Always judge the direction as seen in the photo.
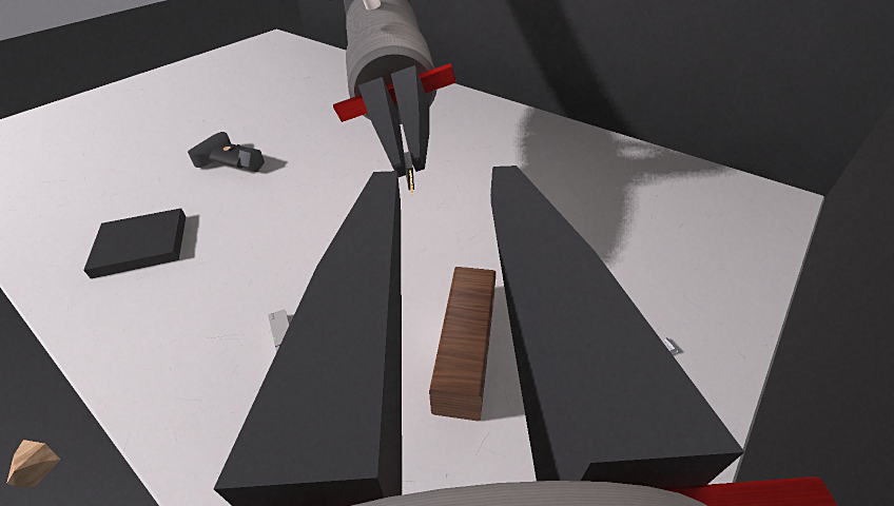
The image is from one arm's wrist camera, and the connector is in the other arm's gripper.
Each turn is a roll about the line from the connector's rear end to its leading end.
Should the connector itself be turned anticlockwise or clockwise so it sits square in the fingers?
Anticlockwise
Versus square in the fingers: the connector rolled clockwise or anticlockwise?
Clockwise
